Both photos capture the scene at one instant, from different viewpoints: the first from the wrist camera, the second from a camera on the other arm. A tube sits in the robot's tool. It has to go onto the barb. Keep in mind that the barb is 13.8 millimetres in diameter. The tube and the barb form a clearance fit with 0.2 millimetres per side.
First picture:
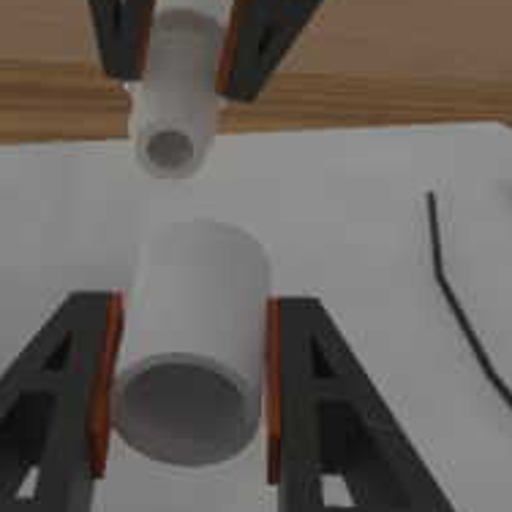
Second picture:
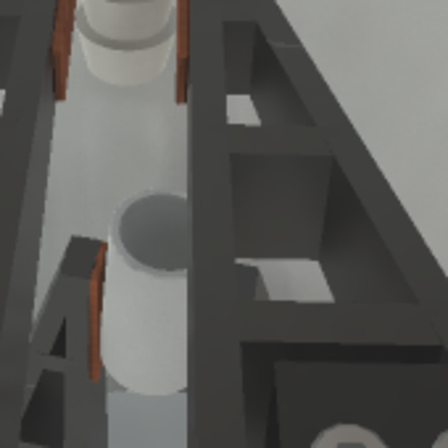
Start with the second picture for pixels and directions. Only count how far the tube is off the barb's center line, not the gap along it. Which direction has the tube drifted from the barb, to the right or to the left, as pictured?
It has drifted to the right.
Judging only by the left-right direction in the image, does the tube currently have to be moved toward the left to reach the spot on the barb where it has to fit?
Yes
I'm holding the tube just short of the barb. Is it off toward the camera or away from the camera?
It's off toward the camera.
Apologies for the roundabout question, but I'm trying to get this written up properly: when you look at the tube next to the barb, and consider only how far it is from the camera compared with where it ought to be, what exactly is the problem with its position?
It's too close to the camera
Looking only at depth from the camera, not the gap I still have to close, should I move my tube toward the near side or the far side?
Toward the far side.
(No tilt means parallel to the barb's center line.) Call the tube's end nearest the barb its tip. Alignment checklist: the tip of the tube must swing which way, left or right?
left
